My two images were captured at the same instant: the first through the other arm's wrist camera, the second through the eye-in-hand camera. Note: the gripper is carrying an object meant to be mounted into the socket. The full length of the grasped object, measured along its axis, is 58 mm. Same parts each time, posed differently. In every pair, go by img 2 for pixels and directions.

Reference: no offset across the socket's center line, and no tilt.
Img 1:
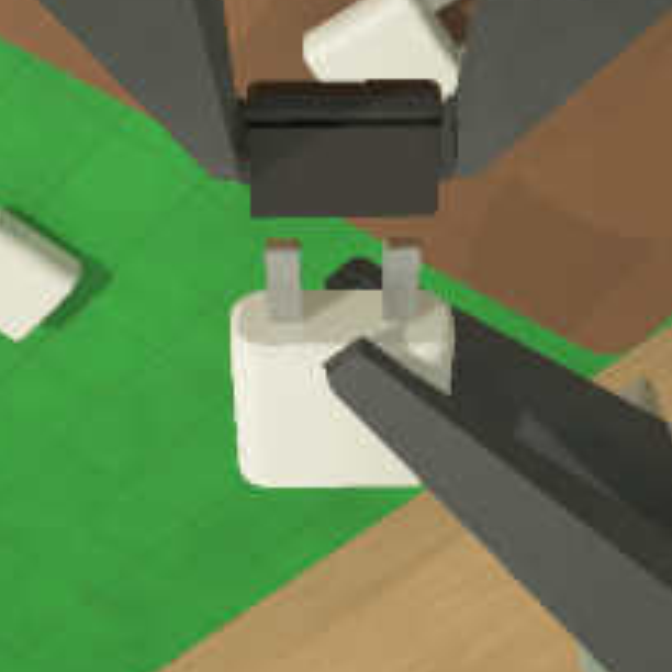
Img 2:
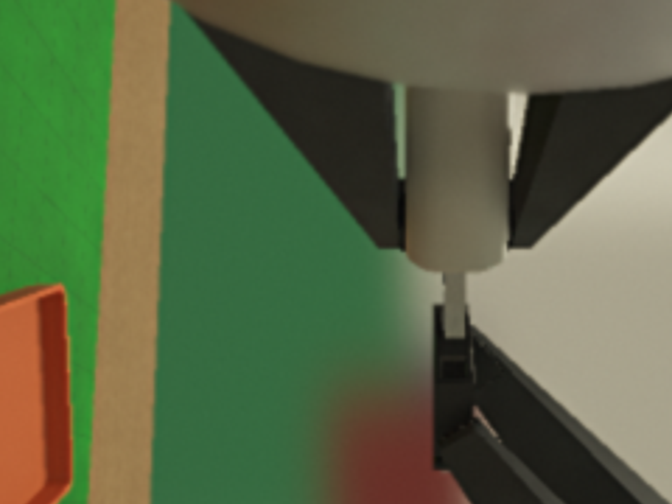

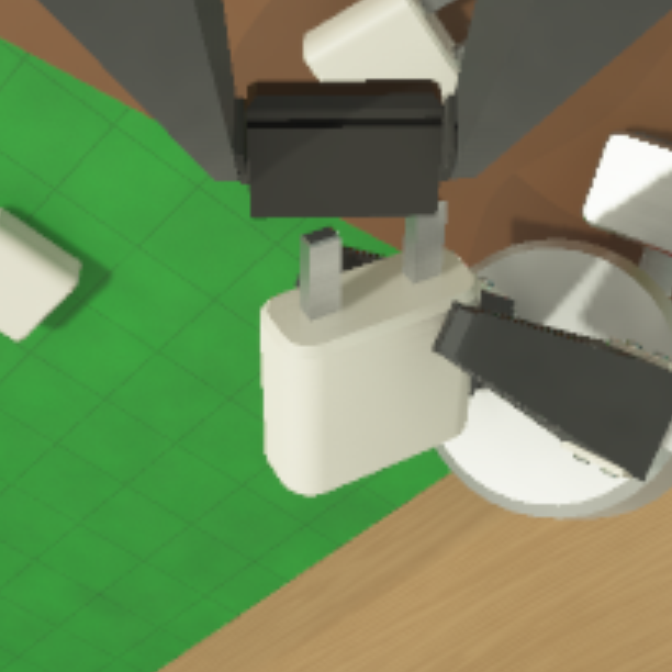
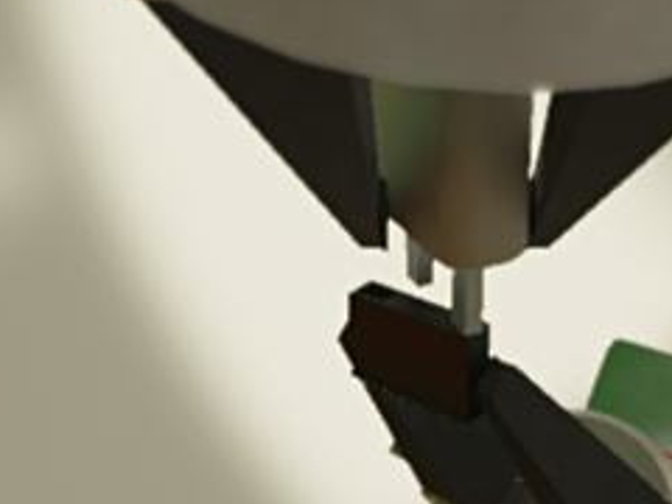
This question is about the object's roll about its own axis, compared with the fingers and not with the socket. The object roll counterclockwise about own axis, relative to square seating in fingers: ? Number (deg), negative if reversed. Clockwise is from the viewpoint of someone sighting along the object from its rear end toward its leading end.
26

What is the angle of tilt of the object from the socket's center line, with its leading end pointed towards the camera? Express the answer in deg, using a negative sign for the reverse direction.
0

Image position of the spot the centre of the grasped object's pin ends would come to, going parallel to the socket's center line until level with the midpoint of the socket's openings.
(442, 311)

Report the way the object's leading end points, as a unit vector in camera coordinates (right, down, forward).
[0.01, 0.88, 0.47]

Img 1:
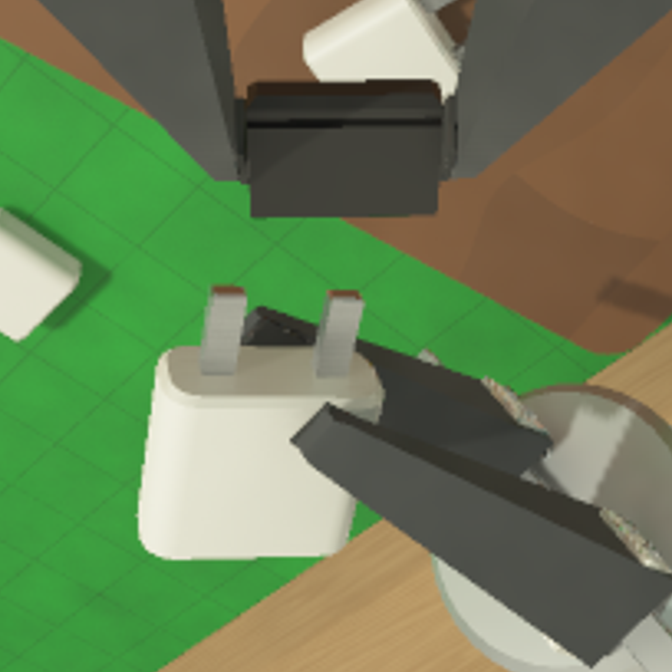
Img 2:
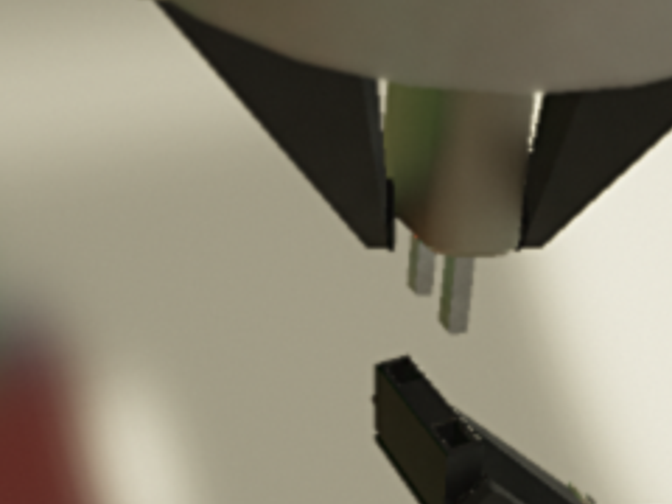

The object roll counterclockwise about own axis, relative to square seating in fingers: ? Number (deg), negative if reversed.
18

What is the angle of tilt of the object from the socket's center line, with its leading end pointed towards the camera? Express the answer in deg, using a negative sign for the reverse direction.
14

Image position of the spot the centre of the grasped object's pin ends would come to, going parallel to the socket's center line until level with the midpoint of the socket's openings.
(432, 365)

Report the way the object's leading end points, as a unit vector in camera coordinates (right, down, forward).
[-0.08, 0.94, 0.32]

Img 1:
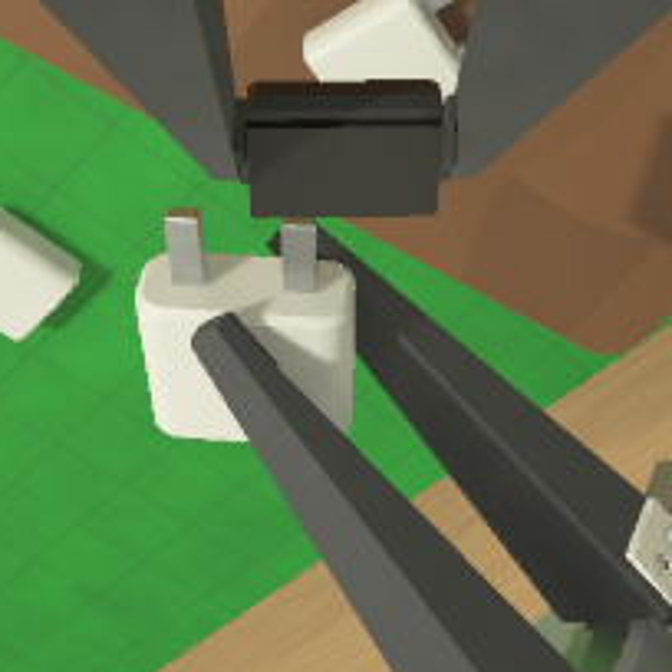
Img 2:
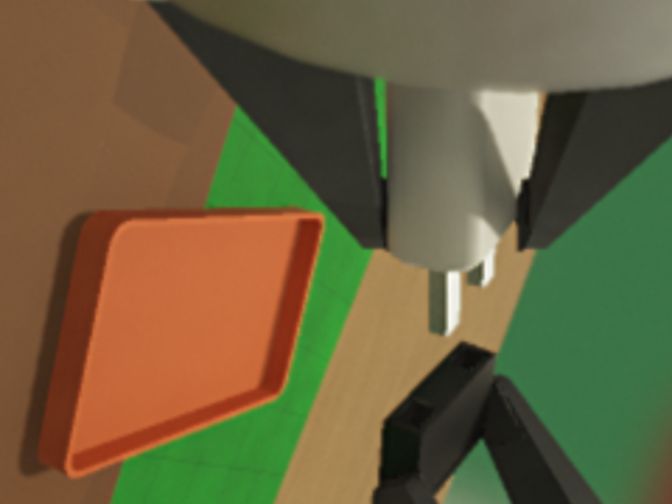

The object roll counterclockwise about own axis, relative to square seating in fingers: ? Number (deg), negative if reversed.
-22

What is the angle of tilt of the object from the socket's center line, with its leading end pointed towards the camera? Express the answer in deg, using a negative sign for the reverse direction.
2

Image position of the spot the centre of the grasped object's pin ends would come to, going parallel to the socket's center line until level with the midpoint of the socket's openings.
(459, 330)

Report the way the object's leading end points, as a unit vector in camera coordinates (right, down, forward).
[0.01, 0.88, 0.47]

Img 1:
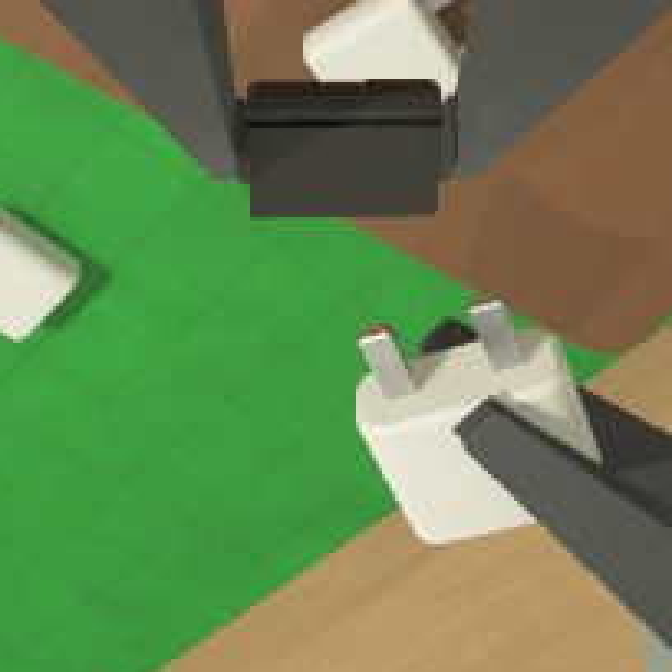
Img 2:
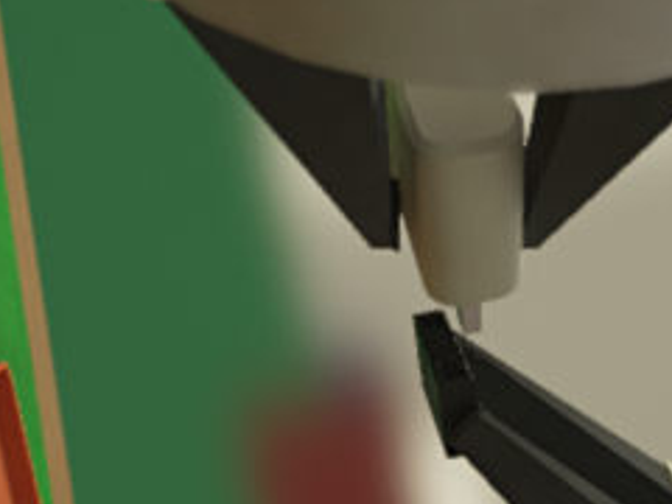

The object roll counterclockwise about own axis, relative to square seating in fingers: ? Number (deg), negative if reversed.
13

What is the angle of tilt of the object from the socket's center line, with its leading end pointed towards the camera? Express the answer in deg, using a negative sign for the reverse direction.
-21

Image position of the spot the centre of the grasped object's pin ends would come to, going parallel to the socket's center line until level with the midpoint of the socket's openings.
(466, 377)

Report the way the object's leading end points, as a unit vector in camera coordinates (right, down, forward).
[0.07, 0.65, 0.76]

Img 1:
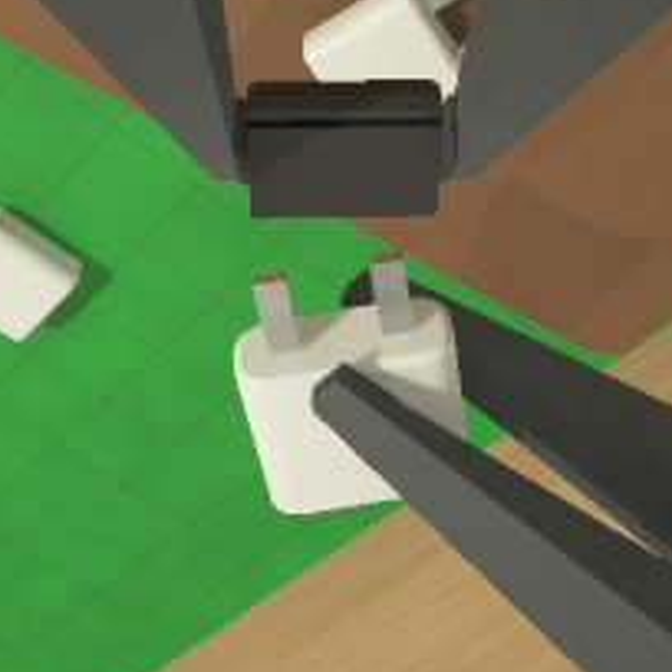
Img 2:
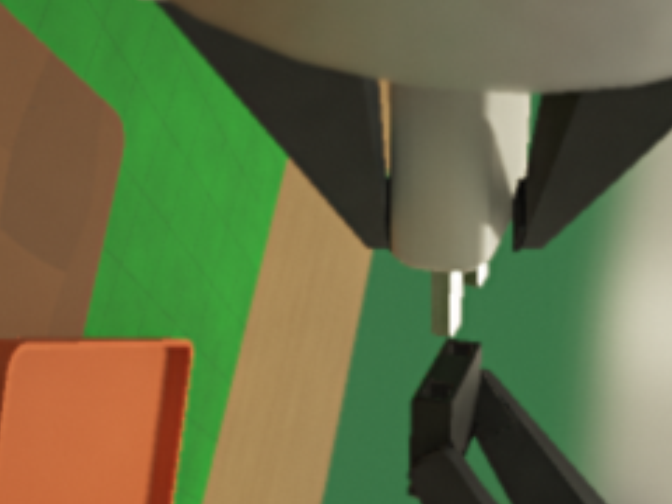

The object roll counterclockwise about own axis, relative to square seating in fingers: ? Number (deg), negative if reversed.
-17

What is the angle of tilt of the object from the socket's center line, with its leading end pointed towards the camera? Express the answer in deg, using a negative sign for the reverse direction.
-9

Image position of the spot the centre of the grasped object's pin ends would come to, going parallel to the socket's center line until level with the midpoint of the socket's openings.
(456, 363)

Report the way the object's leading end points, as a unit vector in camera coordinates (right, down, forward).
[0.01, 0.88, 0.47]
